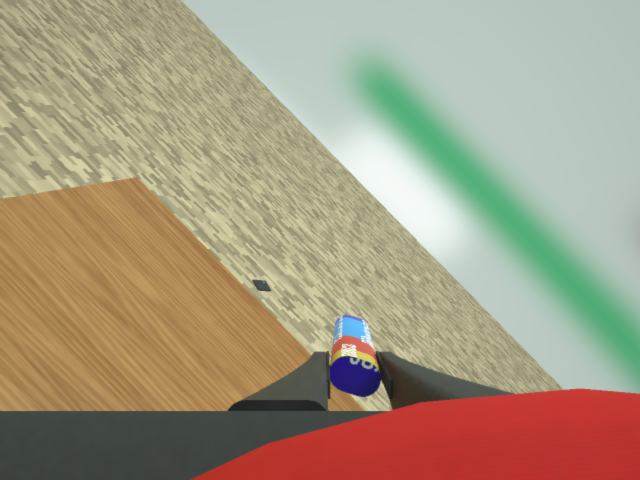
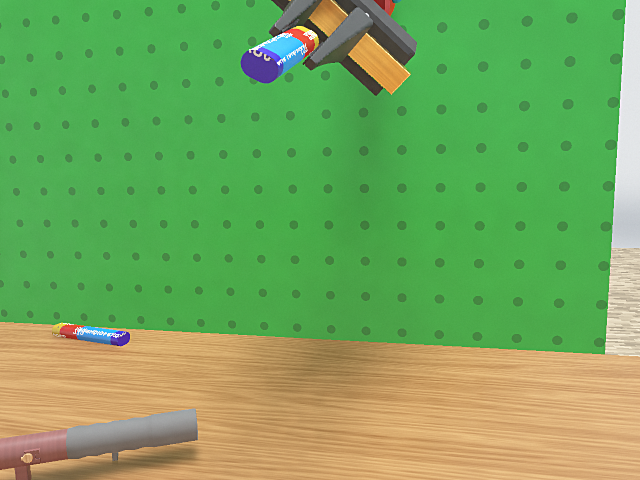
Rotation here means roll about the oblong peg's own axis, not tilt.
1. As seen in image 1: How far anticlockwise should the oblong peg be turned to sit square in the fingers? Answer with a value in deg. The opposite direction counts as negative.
17.4
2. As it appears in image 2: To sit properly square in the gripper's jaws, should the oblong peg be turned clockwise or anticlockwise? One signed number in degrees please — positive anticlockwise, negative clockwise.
-17.4
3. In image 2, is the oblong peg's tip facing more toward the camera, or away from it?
toward
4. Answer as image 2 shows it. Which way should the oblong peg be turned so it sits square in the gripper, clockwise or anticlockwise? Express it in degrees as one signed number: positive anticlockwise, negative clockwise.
-17.4
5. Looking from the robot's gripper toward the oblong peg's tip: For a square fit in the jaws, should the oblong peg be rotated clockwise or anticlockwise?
anticlockwise
